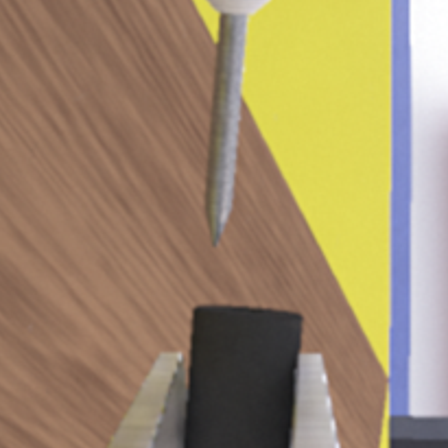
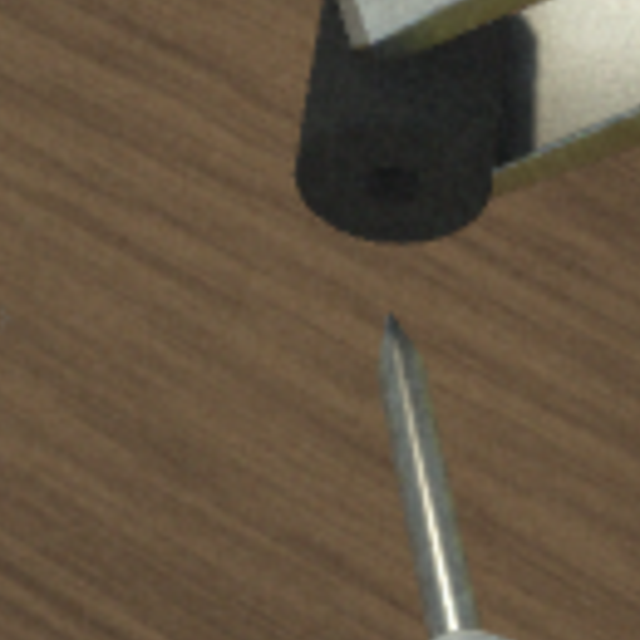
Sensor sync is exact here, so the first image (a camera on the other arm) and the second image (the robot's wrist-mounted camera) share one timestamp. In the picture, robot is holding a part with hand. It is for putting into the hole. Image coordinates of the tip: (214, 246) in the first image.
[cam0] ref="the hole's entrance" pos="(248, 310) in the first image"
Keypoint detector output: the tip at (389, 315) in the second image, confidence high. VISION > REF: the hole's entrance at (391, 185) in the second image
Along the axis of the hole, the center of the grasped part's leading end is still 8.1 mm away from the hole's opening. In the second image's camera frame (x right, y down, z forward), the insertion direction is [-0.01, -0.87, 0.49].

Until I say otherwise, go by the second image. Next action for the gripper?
Swing the part's back end 13° left and 8° away from the camera, pivoting on its tip. Shift the part 1.0 mm left and 5.3 mm toward the camera. Then push it straight in.
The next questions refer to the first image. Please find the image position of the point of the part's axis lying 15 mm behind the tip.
(223, 136)
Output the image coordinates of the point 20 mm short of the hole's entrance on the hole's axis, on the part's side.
(259, 160)
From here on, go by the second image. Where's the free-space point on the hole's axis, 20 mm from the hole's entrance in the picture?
(365, 403)
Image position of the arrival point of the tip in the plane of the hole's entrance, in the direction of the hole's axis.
(399, 231)
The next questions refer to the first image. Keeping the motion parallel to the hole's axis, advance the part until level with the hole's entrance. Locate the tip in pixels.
(210, 306)
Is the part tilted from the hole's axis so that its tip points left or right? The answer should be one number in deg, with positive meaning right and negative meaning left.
0
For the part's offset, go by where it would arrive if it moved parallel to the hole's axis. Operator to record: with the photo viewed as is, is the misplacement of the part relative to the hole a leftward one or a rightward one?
Leftward
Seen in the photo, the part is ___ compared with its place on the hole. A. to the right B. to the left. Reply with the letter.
B
